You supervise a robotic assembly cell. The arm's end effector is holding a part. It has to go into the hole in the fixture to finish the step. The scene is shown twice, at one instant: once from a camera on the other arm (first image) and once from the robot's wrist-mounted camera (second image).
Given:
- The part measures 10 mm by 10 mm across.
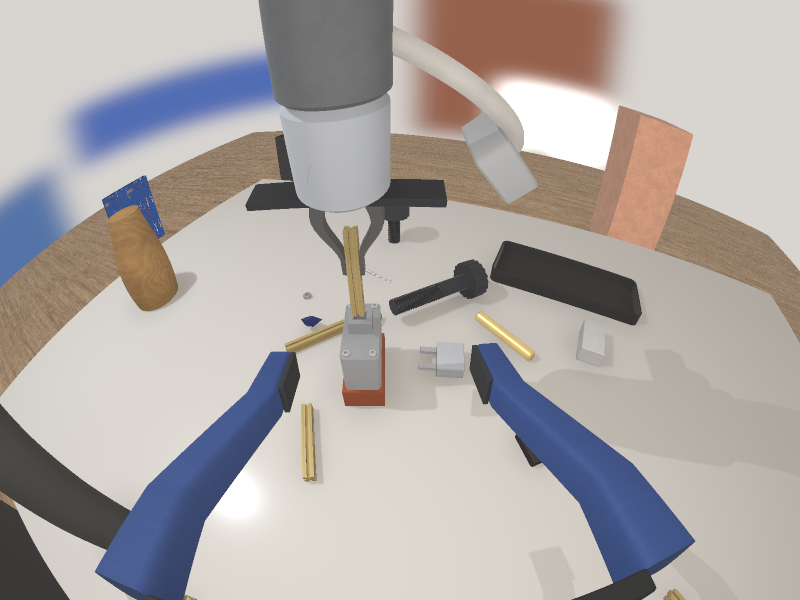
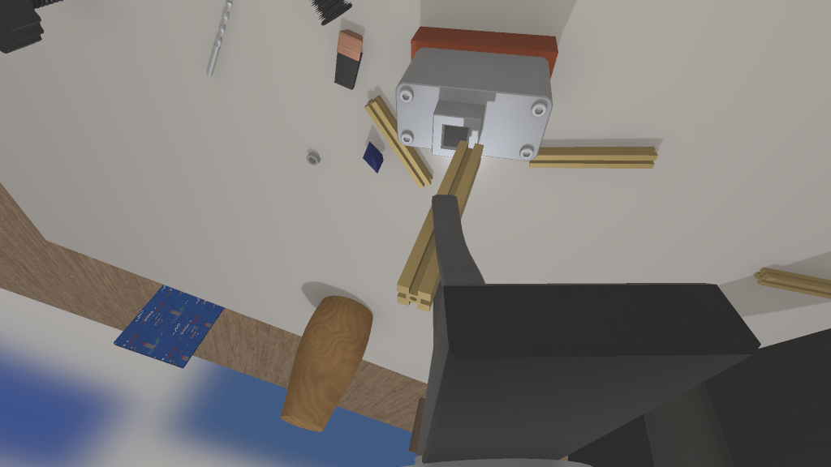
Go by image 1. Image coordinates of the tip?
[358, 312]
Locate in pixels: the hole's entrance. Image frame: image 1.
[360, 314]
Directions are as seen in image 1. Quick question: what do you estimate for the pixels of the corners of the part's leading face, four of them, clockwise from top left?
[353, 309], [365, 309], [364, 316], [351, 316]
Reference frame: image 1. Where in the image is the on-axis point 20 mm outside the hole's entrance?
[358, 296]
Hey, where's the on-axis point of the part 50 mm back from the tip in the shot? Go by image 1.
[353, 259]
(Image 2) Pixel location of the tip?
[470, 152]
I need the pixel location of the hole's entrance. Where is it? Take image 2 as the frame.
[455, 138]
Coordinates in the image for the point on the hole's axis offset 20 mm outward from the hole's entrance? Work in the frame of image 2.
[448, 164]
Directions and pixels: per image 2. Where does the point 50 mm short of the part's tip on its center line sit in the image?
[437, 237]
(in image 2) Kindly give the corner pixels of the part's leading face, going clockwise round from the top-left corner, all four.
[460, 140], [483, 145], [479, 164], [457, 159]
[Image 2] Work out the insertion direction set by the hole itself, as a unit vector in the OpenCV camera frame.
[0.22, -0.72, 0.66]
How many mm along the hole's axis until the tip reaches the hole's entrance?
9 mm
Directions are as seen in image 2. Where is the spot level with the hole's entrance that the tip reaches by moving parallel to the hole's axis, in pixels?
[472, 140]
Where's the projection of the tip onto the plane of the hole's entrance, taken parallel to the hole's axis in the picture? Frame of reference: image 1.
[359, 321]
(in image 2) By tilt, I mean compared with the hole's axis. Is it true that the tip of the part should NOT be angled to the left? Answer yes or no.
no
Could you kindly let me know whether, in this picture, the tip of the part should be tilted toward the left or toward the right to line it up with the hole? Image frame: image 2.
The tip should be tilted toward the left.
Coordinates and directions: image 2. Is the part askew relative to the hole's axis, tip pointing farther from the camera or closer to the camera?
closer
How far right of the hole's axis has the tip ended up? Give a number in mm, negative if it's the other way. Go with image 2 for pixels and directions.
8
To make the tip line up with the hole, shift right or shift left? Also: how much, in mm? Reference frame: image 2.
left, 8 mm
